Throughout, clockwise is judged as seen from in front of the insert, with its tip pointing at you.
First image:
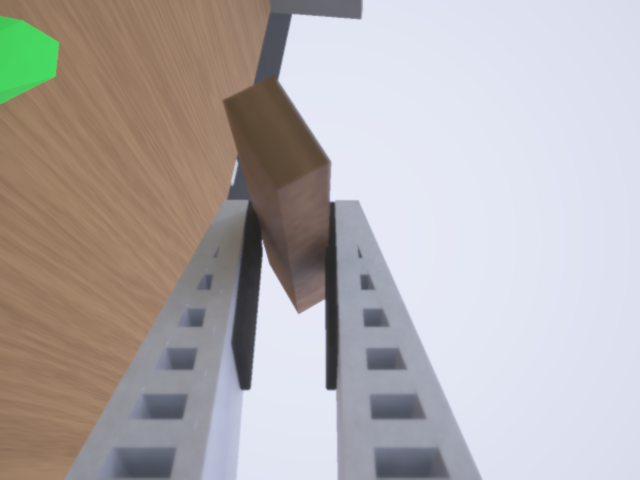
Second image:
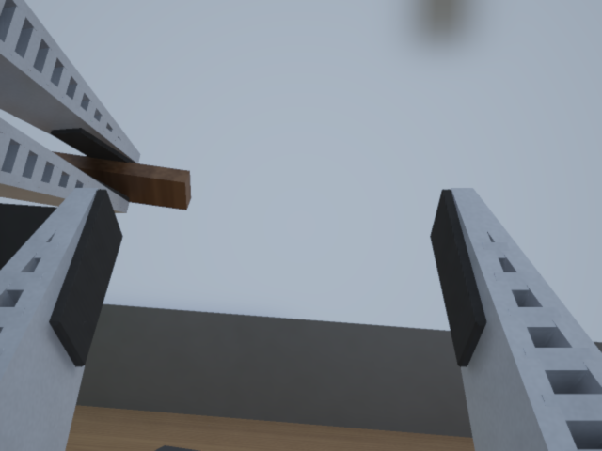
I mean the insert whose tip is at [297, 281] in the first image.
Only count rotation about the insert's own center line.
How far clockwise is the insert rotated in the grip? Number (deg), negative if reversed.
30
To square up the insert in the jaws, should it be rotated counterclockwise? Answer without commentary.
Yes
